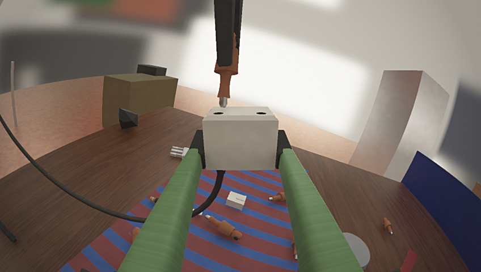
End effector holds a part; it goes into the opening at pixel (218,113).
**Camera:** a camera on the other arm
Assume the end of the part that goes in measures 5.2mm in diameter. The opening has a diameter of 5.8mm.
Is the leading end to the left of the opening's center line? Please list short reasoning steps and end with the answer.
Leading end at (222, 107), opening at (218, 113)
Gap along the axis ≈ 1.5 mm
Pushed straight in, it lands at (222, 109)
Its miss has a component of 4.5 px to the right
Scale that way ≈ 1.69 px/mm
Offset = 4.5 / 1.69 = 2.7 mm
So: No

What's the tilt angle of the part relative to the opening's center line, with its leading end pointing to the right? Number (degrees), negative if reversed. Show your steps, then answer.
Leading end at (222, 107)
20 mm back along its center line: (225, 75)
If it were straight, that would be at (222, 74)
The difference has a component of 3.7 px to the right
At about 1.65 px/mm, that's 3.7 / 1.65 = 2.2 mm
Its rear end leans asin(2.2 / 20) = 6° that way, so its leading end points to the left
So: -6

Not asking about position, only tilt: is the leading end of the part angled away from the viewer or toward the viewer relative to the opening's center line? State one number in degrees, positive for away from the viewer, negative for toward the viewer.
-14
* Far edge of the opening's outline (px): (218, 112)
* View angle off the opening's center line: 77 degrees
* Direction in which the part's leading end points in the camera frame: [-0.08, 0.99, 0.10]
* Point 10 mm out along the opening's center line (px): (217, 95)
